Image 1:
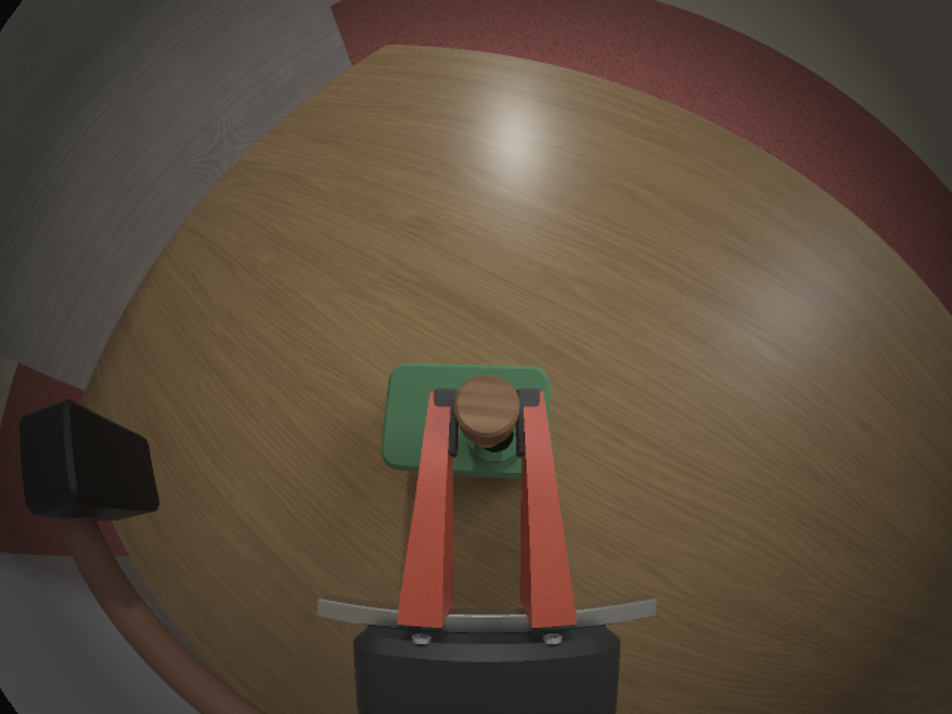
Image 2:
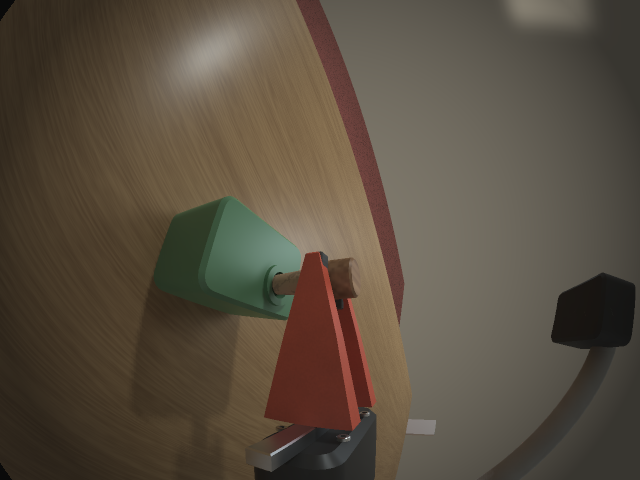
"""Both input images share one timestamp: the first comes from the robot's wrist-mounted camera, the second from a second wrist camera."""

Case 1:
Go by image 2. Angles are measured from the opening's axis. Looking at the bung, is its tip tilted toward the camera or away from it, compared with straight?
toward
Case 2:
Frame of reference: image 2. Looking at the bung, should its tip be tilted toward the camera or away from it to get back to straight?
away
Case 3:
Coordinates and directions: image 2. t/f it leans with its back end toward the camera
false
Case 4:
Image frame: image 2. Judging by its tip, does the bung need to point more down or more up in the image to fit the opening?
up
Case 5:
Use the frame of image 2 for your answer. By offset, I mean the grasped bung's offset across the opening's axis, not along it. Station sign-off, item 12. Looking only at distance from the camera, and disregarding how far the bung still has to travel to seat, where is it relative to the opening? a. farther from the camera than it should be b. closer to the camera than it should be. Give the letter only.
b
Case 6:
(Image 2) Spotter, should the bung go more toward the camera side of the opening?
No
